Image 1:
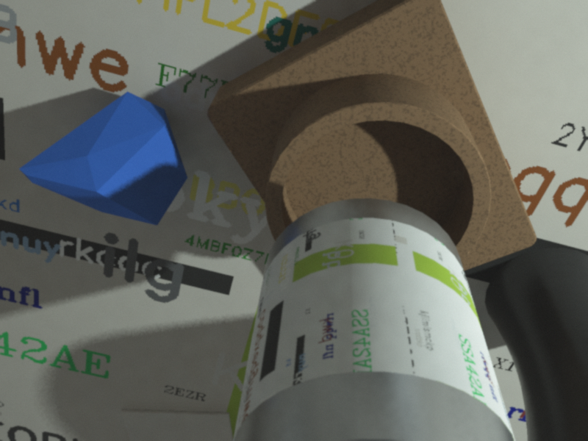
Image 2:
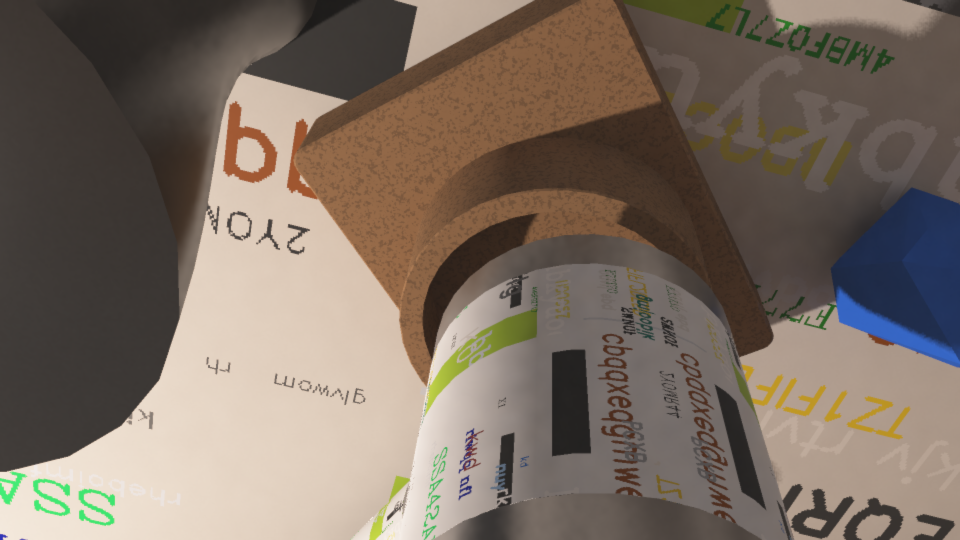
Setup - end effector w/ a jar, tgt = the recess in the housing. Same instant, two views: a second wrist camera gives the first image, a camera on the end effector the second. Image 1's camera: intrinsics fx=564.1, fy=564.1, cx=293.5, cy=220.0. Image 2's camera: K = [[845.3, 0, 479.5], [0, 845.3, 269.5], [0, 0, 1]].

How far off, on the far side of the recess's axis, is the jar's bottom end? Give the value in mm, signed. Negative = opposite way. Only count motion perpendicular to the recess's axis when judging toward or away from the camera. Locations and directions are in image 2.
-11.4

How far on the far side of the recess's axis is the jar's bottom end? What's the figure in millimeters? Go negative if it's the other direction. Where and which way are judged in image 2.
-11.4

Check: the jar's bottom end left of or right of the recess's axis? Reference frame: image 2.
Right

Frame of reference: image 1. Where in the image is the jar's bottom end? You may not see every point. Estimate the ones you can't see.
(361, 278)

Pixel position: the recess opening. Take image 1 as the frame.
(375, 209)

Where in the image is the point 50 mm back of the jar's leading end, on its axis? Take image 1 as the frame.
(367, 400)

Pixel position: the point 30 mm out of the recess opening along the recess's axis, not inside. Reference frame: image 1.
(380, 259)

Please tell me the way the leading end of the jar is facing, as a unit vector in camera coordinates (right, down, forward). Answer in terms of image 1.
[0.07, -0.54, 0.84]

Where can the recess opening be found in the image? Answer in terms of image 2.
(555, 329)

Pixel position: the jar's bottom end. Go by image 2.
(581, 355)

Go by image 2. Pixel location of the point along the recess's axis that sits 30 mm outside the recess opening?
(555, 409)

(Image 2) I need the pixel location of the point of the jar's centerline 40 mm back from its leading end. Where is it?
(588, 493)

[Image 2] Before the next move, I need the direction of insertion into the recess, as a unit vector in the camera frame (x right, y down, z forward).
[0.07, -0.54, 0.84]

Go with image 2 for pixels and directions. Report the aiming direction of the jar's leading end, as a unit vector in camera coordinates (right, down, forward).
[0.07, -0.54, 0.84]

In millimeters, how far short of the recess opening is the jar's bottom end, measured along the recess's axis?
25.1 mm

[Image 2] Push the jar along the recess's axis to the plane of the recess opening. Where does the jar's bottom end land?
(578, 291)

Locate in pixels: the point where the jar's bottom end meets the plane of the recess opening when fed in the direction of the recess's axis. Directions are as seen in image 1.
(359, 236)
